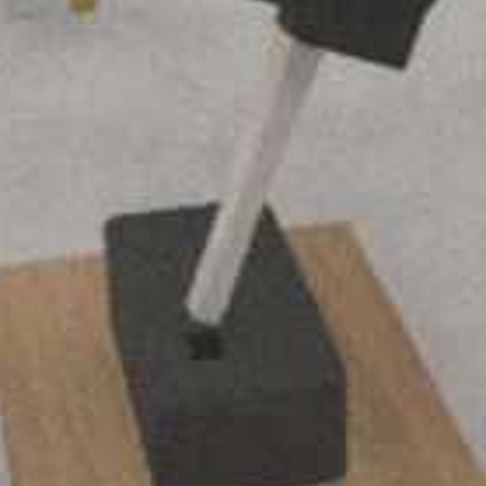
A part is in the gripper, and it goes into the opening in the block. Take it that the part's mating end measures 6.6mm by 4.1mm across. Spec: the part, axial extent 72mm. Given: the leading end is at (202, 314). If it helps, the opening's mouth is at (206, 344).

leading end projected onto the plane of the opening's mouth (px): (203, 327)
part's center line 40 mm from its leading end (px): (290, 66)
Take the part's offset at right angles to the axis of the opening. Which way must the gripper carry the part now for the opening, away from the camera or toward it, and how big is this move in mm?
Toward the camera, 4 mm.
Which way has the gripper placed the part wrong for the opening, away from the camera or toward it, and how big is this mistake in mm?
Away from the camera, 4 mm.
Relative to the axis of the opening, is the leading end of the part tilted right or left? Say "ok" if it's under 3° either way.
left
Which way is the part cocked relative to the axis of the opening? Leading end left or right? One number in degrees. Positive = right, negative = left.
-20
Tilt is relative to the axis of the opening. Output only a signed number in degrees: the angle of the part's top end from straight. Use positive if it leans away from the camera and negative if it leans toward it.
11
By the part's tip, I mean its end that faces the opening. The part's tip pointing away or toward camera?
toward
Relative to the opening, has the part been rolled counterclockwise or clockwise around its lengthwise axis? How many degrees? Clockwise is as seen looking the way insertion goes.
Can't tell exactly from this view: probably between 18° clockwise and 15° counterclockwise. A closer look or another angle would help.
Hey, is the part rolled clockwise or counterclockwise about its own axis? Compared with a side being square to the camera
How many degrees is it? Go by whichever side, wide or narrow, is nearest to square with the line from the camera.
Hard to tell from this view: somewhere between 11° counterclockwise and 44° counterclockwise. I'd look again from closer, or from another side.
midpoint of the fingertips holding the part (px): (311, 23)
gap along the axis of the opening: 2 mm
